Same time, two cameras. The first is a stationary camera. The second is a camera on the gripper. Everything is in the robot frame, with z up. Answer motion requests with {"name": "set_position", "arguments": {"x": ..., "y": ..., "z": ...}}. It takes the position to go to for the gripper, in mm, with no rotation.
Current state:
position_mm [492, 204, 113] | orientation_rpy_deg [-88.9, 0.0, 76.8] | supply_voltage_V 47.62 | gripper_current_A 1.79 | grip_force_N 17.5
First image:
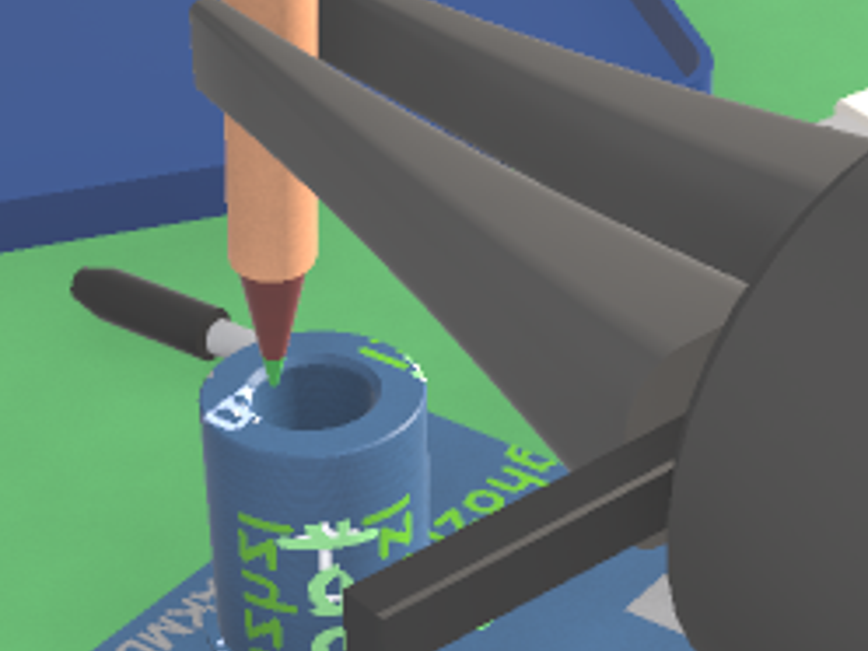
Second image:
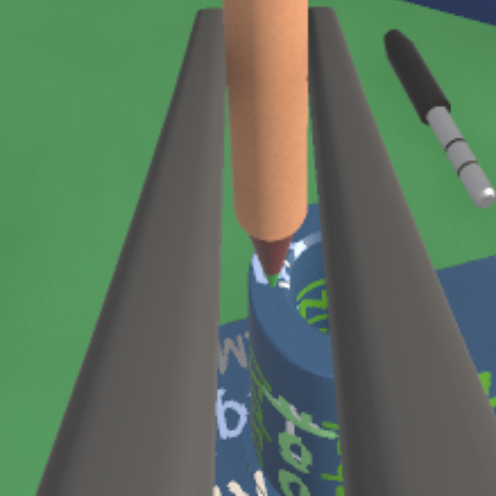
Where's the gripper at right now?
[492, 204, 113]
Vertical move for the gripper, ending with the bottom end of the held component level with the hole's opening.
{"name": "set_position", "arguments": {"x": 492, "y": 204, "z": 103}}
